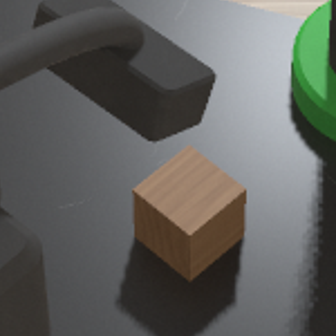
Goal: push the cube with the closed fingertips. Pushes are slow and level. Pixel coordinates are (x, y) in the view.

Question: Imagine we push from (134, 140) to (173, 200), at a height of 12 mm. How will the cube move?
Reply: It slides along with almost no turn.
